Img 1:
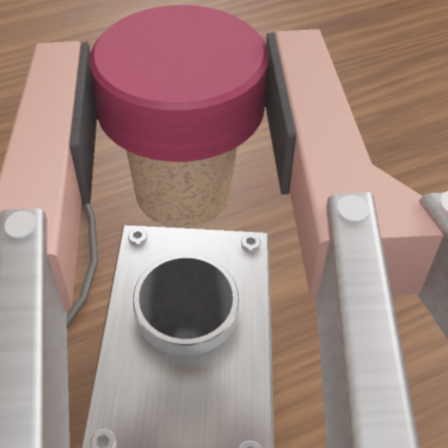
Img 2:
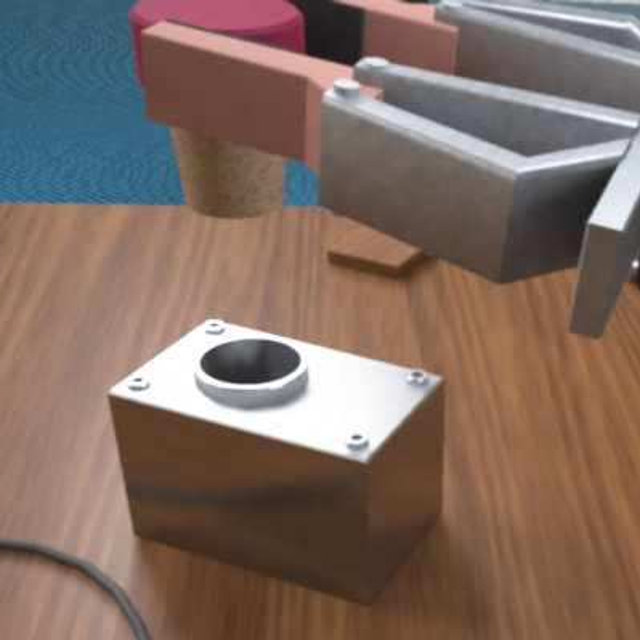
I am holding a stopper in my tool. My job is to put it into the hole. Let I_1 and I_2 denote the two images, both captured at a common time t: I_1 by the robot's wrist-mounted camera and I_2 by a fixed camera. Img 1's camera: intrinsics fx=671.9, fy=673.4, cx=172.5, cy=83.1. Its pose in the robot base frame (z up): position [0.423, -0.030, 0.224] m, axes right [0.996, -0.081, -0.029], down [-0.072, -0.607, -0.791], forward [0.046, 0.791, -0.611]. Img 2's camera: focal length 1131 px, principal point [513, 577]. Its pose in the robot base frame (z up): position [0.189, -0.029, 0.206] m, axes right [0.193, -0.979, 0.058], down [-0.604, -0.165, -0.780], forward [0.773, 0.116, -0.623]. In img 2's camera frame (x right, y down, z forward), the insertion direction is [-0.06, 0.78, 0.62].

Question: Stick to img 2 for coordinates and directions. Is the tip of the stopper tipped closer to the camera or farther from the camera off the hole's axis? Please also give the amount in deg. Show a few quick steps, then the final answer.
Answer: If it were straight, the stopper would be seen about 70° from end-on
It's seen about 70° from end-on
Its tail end leans 70 - 70 = 0°
Answer: 0°
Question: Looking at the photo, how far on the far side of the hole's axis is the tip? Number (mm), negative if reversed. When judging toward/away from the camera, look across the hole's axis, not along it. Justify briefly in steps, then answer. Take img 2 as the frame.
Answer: Img 2: tip at [235, 200], hole at [250, 360]
Img 1: tip at [182, 190], hole at [185, 296]
Let g be the gap along the axis, d the offset away from img 2's camera, and s the offset to the right in img 2
s ≈ 0.0 mm
In img 2 it looks 36.4 mm out along the axis: 0.88 g + 0.47 d = 36.4
In img 1 it looks 0.0 mm across the axis (right is positive): 0.88 d + 0.47 s = 0.0
Solving: g = 41.4 mm, d = 0.0 mm
Answer: 0.0
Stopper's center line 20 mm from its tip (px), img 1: [180, 126]
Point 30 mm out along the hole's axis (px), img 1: [183, 222]
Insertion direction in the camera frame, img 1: [0.03, 0.79, 0.61]
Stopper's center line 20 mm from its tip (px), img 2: [226, 110]
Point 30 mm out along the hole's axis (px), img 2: [239, 247]
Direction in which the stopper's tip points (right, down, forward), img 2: [-0.06, 0.78, 0.62]
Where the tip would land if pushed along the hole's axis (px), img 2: [250, 360]
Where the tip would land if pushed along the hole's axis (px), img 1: [185, 296]
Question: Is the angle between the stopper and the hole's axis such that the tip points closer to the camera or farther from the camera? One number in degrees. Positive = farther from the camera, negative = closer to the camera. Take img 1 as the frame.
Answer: 0
